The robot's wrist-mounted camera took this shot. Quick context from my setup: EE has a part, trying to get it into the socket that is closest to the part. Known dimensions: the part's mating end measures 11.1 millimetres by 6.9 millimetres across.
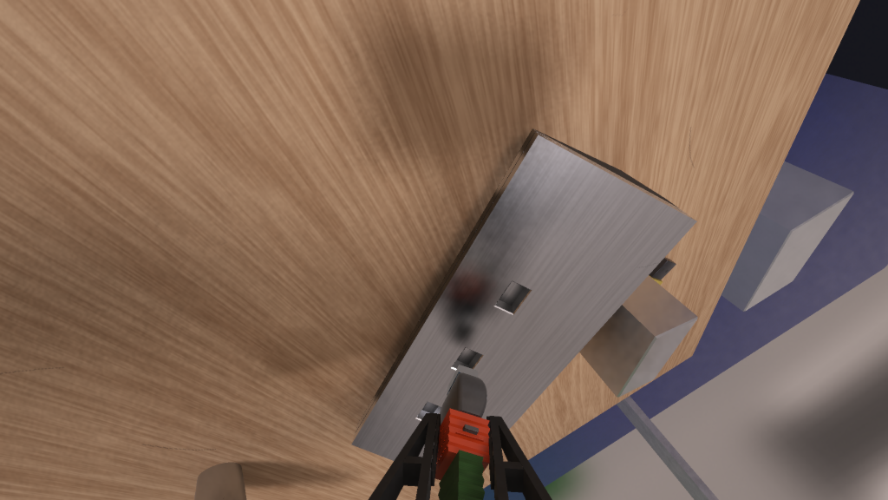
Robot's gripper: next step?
Roll the part 7 deg clockwise, as seen from its rear end. Shift the part 2 mm right and 4 mm away from the camera. Then push it straight in.
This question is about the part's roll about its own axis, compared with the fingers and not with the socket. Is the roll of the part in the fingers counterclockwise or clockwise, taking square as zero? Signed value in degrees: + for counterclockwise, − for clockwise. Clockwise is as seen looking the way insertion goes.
-21
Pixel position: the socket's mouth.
(467,361)
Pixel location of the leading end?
(462,377)
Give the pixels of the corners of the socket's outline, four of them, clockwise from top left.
(465,348), (482,355), (468,374), (452,367)
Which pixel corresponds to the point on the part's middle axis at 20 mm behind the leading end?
(461,427)
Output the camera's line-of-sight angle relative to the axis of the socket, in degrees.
43
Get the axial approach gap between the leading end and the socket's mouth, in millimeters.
12
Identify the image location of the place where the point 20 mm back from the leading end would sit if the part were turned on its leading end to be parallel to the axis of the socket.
(460,427)
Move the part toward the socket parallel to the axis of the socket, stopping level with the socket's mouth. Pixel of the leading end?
(463,354)
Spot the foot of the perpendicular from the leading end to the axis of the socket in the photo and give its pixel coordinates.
(466,385)
